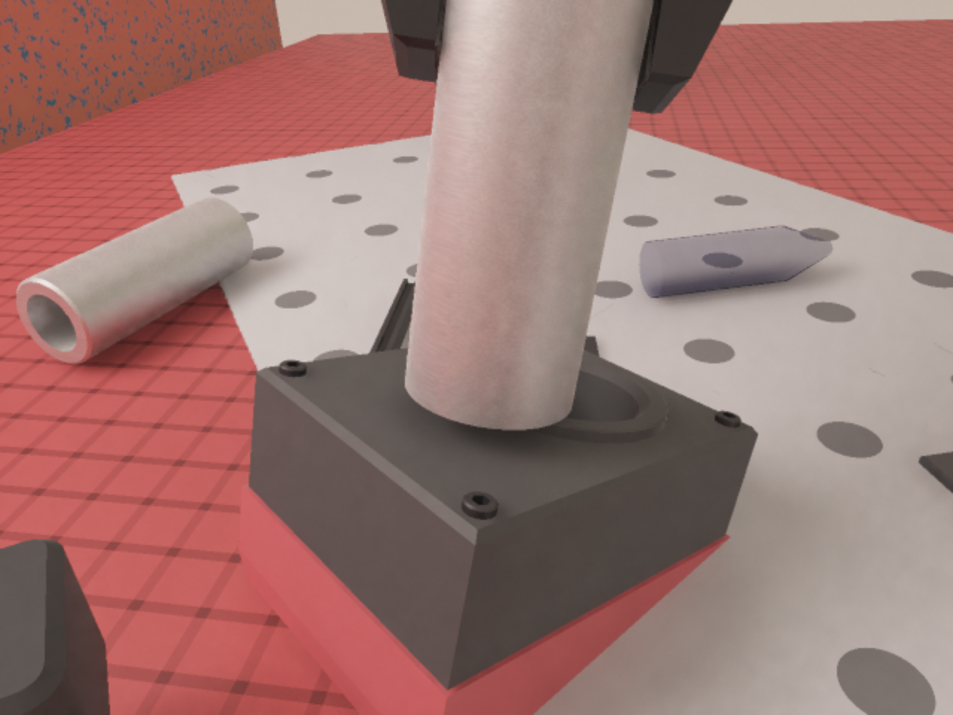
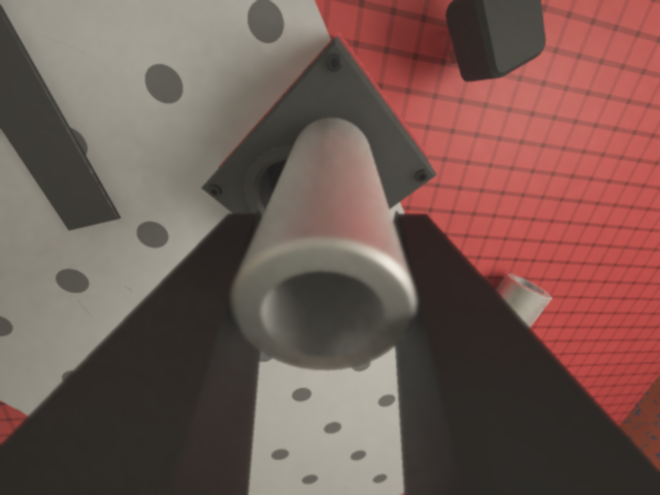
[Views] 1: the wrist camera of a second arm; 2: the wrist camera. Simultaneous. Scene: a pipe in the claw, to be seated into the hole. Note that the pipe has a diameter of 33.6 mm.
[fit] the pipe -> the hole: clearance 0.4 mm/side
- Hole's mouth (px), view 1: (565, 383)
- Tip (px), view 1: (488, 390)
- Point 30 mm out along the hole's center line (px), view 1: (594, 254)
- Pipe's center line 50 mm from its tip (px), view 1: (528, 130)
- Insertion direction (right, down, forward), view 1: [-0.16, 0.93, 0.34]
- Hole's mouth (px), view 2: (293, 196)
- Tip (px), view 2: (331, 160)
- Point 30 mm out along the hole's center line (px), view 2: (282, 230)
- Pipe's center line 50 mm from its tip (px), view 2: (328, 215)
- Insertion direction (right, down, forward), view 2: [0.03, -0.59, 0.80]
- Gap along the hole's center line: 3.4 mm
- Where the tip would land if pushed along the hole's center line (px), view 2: (332, 157)
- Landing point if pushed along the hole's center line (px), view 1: (486, 405)

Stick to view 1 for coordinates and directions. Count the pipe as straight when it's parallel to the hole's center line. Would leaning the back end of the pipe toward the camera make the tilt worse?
Yes

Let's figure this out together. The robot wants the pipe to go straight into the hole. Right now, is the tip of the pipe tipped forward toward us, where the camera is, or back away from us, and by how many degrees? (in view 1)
Back away from us, 2 degrees.

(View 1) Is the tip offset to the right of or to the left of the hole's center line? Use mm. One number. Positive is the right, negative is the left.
-15.7

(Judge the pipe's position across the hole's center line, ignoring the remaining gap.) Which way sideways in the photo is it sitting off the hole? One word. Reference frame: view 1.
left

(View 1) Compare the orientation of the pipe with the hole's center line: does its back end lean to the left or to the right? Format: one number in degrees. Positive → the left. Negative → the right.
+1

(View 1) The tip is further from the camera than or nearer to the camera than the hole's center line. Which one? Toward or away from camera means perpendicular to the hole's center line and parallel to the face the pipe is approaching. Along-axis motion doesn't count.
Nearer

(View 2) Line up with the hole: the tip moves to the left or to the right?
Left

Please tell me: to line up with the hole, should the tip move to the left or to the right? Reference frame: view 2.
Left

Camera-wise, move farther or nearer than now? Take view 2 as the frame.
Farther

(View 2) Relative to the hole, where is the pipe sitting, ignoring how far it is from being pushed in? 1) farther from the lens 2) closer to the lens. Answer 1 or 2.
2
